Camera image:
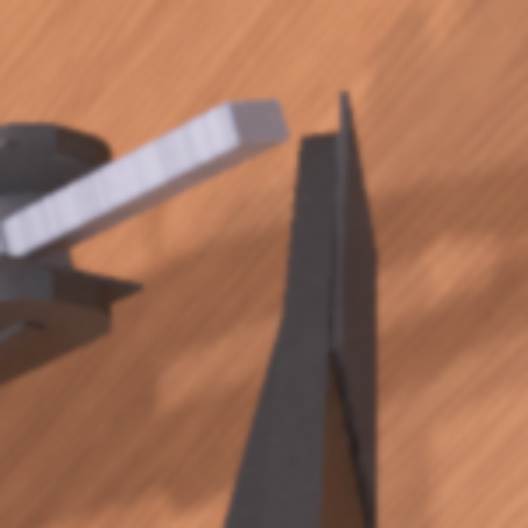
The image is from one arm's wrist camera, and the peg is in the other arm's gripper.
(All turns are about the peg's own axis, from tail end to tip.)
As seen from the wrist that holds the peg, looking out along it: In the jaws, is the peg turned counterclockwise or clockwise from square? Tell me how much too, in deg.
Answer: 18 degrees clockwise

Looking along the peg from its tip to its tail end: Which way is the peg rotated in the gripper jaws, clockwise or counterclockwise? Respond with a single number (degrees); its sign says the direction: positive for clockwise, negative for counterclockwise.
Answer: -18

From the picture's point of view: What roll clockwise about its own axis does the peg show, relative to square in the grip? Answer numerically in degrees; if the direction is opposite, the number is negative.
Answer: -18
